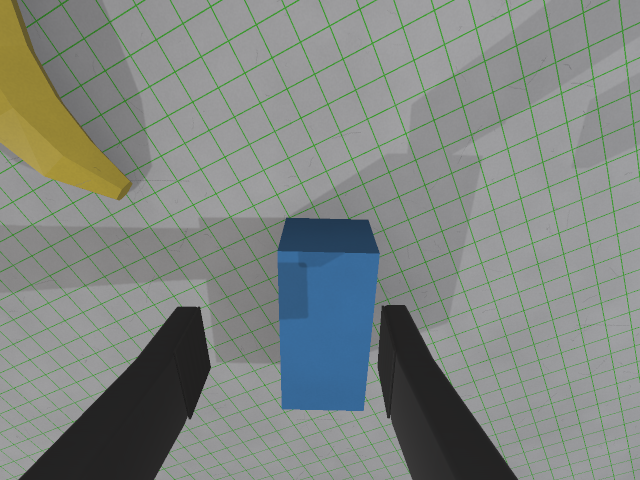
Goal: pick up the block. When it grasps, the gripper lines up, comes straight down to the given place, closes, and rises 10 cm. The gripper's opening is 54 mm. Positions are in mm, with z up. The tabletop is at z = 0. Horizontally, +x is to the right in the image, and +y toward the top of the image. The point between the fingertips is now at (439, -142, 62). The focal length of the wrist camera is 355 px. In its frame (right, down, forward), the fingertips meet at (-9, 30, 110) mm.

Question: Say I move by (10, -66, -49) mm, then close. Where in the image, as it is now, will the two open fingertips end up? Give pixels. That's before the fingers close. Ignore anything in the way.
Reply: (269, 378) and (374, 377)

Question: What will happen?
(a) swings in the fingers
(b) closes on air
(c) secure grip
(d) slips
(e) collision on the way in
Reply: c
